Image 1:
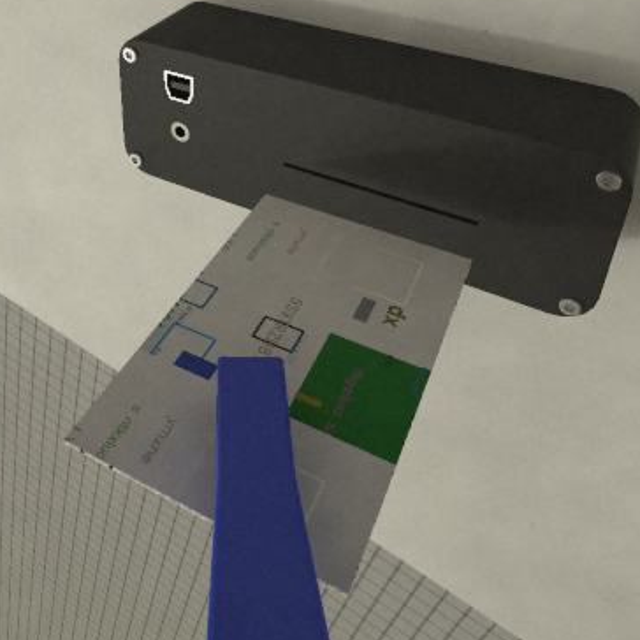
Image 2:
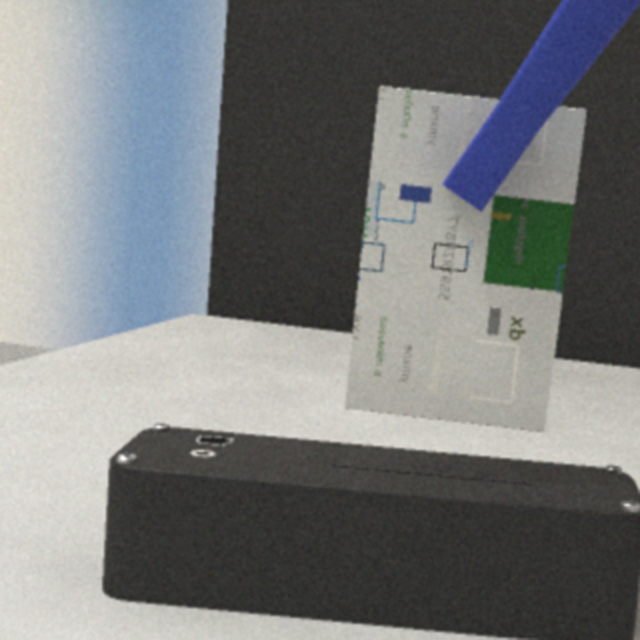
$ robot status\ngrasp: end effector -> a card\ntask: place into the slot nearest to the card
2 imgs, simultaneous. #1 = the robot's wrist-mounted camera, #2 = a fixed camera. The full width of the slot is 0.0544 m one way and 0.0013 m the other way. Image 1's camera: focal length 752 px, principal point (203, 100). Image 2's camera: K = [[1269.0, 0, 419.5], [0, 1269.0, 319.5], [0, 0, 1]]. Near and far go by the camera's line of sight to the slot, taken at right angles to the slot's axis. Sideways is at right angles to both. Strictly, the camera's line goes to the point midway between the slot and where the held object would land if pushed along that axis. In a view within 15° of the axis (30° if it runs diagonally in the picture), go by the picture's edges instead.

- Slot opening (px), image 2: (430, 475)
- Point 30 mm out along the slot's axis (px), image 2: (440, 366)
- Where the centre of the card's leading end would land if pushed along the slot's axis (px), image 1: (383, 194)
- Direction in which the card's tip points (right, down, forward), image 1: [0.49, -0.42, 0.76]
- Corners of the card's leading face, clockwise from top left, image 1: (270, 195), (466, 257), (466, 260), (270, 197)
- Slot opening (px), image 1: (374, 192)
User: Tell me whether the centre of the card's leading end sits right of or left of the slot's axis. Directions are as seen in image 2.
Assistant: Right
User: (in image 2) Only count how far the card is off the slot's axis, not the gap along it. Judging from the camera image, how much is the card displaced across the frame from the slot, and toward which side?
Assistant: 2 mm toward the right
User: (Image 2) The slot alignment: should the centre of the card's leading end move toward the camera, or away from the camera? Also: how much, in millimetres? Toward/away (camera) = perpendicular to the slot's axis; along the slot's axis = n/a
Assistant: 0 mm
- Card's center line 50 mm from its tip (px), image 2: (466, 235)
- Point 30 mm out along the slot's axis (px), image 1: (332, 255)
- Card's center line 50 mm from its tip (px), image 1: (281, 362)
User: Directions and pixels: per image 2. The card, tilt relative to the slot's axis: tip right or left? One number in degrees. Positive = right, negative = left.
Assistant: -1
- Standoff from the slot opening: 15 mm
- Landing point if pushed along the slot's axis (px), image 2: (439, 475)
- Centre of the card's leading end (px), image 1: (362, 225)
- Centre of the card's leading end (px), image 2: (444, 420)
